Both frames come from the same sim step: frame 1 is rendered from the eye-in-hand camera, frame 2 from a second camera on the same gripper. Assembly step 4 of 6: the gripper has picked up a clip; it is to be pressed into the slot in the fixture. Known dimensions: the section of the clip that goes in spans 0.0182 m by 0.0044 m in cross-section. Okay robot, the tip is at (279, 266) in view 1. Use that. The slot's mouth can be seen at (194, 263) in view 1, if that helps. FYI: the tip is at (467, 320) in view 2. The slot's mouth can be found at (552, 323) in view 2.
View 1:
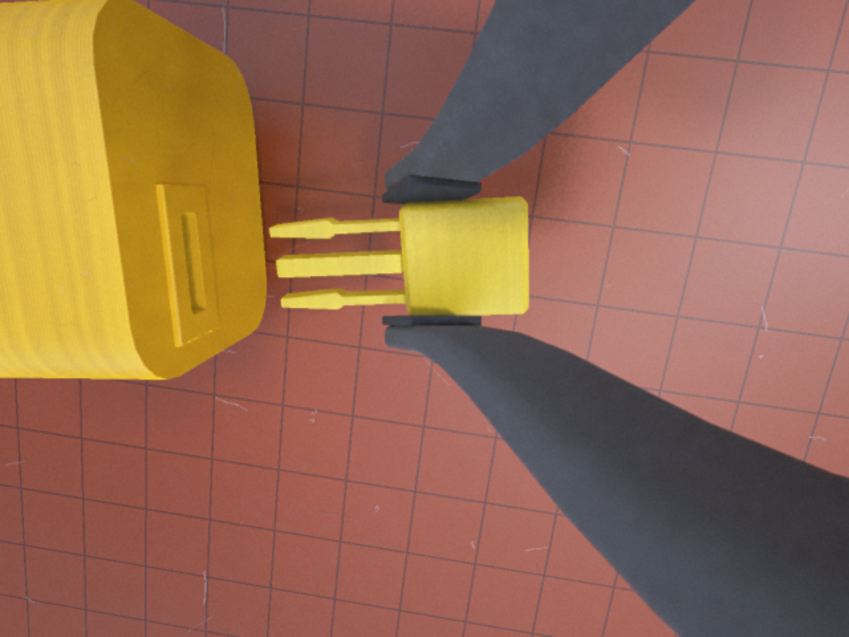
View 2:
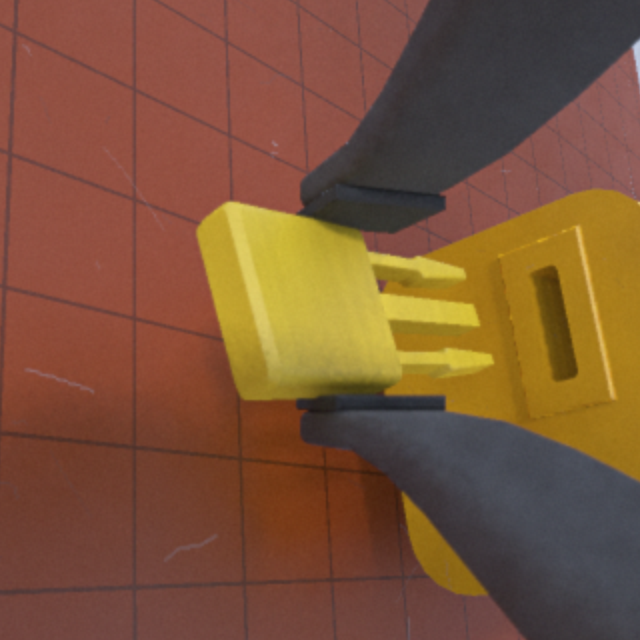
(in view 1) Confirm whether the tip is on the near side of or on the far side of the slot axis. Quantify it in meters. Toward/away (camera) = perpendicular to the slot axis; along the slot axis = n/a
0.0075 m to the far side
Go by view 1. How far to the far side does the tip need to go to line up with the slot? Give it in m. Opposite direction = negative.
-0.0075
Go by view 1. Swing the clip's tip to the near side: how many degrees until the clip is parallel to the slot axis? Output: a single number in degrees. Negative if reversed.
1
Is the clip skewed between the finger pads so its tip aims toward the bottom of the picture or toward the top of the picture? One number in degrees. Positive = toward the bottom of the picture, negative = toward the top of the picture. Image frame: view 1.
2
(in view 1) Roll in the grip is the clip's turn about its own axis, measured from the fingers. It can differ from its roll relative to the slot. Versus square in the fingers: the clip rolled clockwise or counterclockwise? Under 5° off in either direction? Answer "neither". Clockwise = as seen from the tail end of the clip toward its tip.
counterclockwise
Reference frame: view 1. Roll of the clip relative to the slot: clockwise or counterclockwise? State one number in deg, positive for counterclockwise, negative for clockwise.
7
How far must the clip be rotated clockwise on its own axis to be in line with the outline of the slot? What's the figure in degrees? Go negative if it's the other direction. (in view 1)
7
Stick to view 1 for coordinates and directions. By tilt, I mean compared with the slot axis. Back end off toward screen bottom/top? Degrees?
Toward screen top, 2°
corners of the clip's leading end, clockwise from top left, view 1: (269, 228), (277, 224), (289, 301), (282, 307)
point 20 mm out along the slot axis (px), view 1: (295, 262)
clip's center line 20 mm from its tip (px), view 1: (375, 262)
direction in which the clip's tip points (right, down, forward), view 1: [-0.99, 0.03, 0.12]
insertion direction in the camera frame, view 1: [-1.00, 0.00, 0.09]
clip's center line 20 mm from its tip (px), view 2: (391, 314)
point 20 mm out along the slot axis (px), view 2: (488, 313)
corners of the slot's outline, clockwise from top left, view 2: (526, 273), (556, 263), (579, 376), (548, 384)
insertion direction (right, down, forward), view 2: [0.65, 0.00, 0.76]
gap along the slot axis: 0.0142 m
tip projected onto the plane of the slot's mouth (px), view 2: (512, 327)
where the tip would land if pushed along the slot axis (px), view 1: (213, 266)
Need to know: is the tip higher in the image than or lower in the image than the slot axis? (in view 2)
lower
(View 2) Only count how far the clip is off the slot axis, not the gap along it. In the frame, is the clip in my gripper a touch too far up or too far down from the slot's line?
down
